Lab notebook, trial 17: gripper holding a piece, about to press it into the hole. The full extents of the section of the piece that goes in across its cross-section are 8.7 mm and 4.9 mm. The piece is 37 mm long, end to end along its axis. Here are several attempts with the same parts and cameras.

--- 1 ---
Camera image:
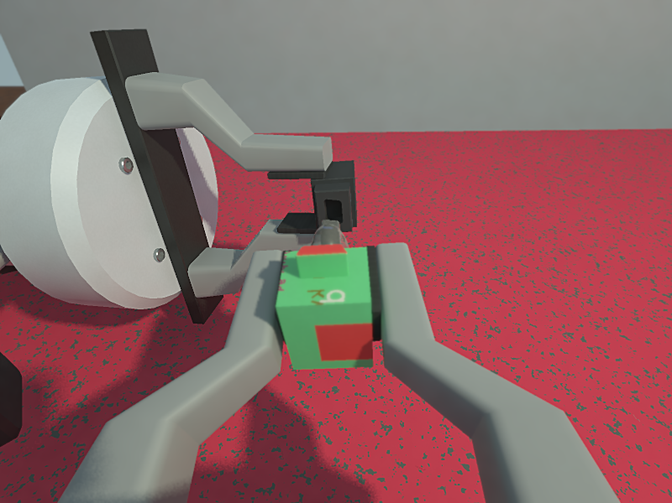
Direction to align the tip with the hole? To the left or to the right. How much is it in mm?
0.0 mm

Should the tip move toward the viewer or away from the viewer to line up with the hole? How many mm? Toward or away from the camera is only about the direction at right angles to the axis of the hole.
0.0 mm

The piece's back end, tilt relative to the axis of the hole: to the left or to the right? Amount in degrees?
2° right

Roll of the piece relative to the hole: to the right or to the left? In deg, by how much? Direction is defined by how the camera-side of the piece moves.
0°

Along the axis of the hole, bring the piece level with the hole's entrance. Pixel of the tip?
(333, 212)

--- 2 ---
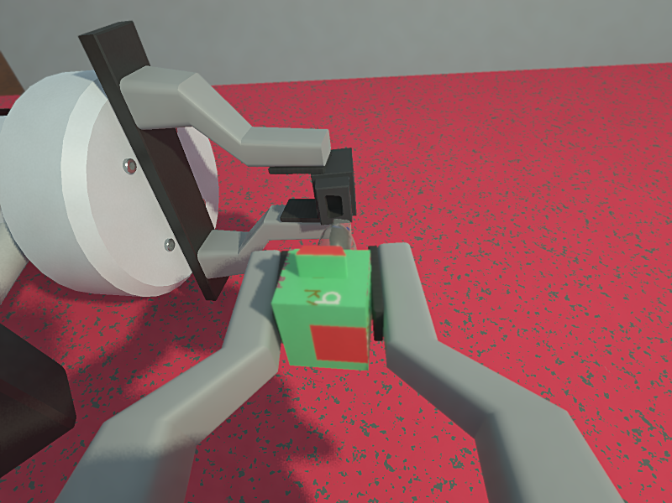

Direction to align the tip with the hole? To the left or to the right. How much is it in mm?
2.6 mm left

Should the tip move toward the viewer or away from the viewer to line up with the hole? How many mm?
4.5 mm away

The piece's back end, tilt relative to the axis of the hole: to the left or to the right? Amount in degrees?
7° left

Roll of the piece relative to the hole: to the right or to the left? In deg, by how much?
1° right

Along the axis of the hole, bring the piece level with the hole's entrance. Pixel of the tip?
(342, 195)

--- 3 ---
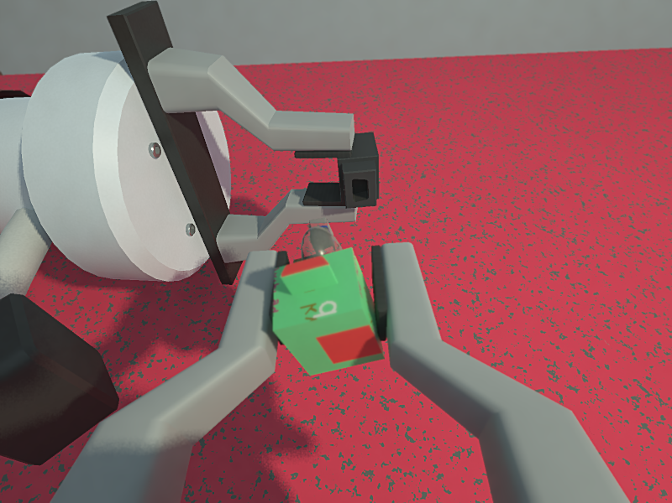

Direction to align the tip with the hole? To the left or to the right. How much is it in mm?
12.6 mm right

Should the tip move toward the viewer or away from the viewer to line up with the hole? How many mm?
4.7 mm away

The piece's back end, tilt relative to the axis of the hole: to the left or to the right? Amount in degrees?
3° right

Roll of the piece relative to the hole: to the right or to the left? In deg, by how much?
12° left

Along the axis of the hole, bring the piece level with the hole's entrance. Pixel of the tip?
(321, 181)

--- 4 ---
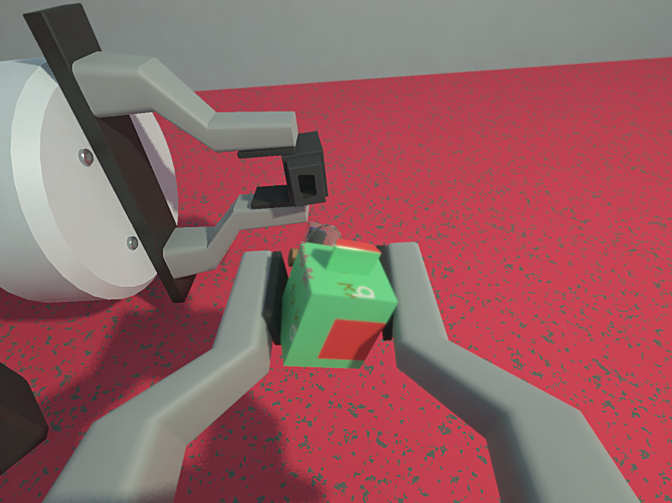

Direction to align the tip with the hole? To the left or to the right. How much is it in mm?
1.1 mm right

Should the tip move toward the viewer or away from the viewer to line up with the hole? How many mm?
2.0 mm toward

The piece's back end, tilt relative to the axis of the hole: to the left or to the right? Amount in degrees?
3° right

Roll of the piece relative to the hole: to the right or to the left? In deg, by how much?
24° right

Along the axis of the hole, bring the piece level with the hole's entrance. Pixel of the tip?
(305, 192)

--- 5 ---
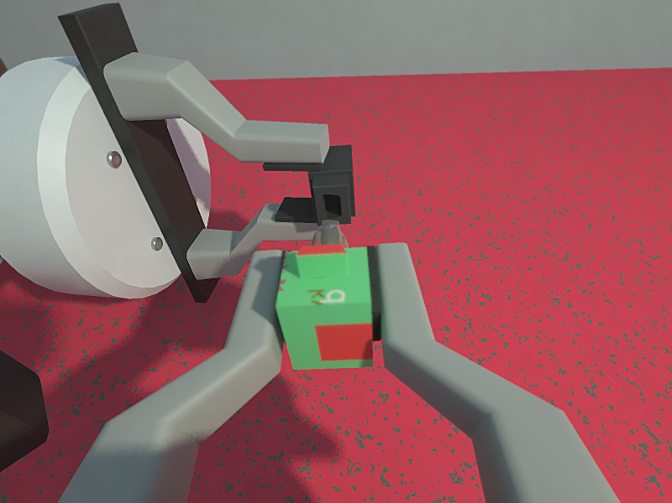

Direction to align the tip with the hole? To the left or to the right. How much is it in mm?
0.0 mm

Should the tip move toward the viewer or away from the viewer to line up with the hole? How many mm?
0.0 mm

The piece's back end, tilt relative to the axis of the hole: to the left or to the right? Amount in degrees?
0°

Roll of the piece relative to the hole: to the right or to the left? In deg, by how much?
0°

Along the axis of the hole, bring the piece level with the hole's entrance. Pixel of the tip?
(332, 206)

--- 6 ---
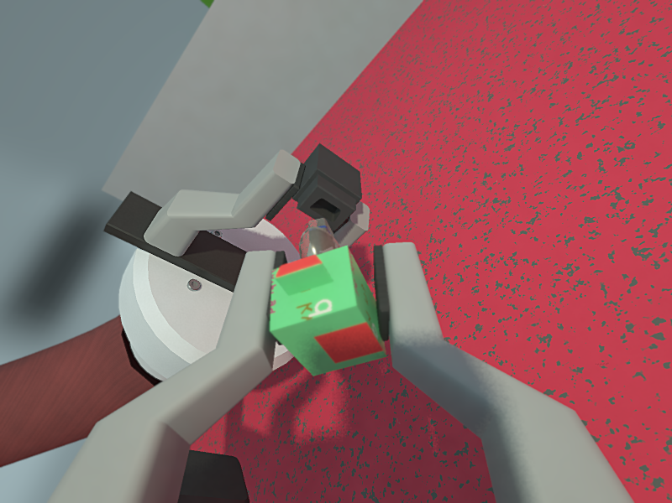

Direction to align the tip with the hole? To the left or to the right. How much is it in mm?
1.1 mm right

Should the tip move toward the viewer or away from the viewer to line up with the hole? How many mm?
1.2 mm away

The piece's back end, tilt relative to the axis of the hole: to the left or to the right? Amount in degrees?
6° right

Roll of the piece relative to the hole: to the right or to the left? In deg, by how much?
32° right

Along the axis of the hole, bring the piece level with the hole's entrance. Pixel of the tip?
(323, 206)

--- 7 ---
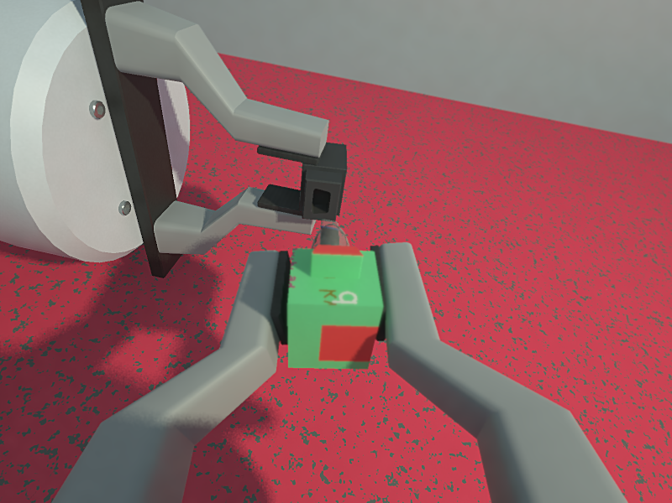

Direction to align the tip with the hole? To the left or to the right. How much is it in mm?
2.8 mm left

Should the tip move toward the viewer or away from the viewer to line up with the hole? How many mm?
0.8 mm toward

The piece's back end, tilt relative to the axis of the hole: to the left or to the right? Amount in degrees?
2° right

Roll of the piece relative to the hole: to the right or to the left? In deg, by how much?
3° left

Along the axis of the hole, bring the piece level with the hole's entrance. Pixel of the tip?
(329, 204)

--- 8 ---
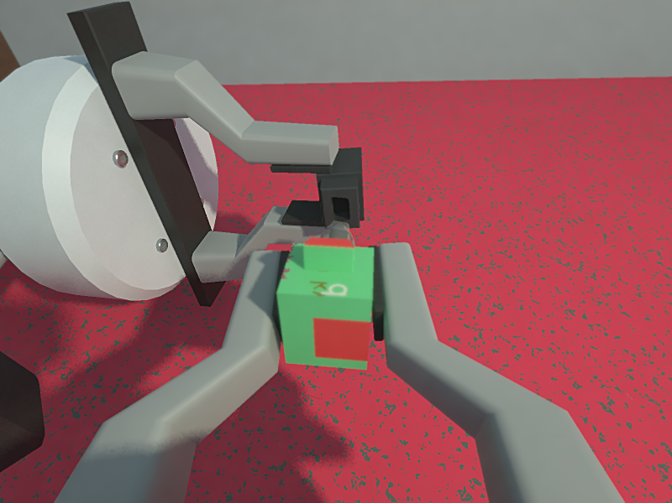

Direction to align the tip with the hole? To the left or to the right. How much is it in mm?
0.2 mm left

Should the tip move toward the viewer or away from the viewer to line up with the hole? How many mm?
1.8 mm toward

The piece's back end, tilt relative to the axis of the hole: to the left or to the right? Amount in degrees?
3° left

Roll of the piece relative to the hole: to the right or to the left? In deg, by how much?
5° right

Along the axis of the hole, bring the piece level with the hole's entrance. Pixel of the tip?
(341, 214)
